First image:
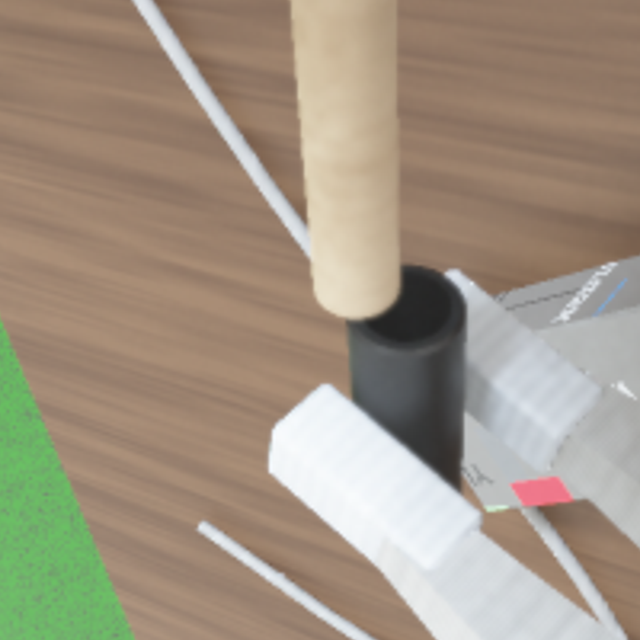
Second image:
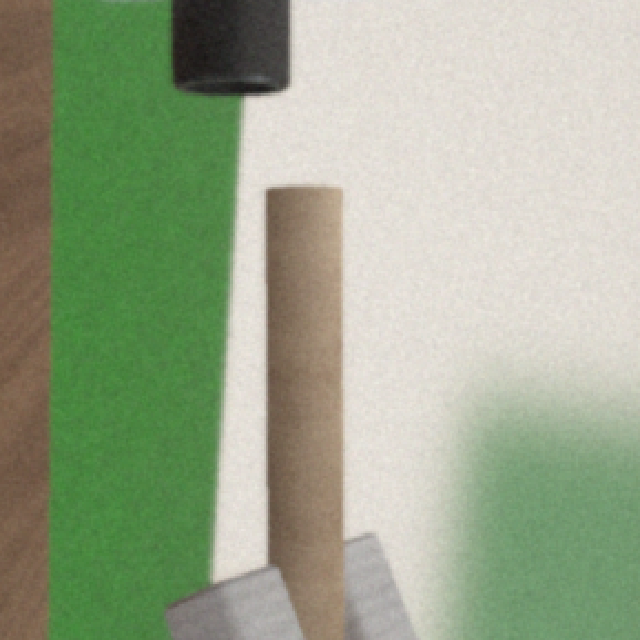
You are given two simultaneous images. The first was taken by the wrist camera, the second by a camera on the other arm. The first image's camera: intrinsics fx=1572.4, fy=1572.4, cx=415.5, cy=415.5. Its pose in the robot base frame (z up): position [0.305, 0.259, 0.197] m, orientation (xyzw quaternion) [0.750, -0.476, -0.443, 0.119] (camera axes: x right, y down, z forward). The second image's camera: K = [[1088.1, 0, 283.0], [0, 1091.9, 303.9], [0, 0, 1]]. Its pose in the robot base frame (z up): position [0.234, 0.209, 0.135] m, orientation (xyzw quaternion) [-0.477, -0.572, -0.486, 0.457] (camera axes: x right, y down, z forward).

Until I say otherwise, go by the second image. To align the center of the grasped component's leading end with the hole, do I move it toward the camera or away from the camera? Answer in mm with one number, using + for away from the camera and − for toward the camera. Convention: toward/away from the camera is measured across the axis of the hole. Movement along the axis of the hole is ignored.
0.4
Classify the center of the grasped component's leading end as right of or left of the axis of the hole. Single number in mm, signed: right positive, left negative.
6.0
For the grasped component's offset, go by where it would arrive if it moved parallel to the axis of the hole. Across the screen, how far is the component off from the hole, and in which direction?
6.0 mm to the right
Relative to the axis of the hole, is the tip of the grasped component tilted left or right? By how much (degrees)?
0°
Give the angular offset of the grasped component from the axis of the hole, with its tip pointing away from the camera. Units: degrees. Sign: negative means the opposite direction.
1
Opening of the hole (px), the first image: (406, 306)
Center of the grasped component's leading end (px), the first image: (356, 284)
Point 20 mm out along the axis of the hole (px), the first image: (402, 122)
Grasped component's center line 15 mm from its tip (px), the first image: (349, 139)
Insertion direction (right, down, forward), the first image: [0.01, 0.59, 0.80]
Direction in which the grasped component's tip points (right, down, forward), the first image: [0.00, 0.58, 0.81]
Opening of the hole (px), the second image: (231, 89)
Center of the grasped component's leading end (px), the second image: (303, 188)
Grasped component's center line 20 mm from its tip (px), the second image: (304, 431)
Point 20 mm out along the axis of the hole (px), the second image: (232, 332)
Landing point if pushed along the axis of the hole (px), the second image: (304, 88)
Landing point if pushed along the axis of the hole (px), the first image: (360, 352)
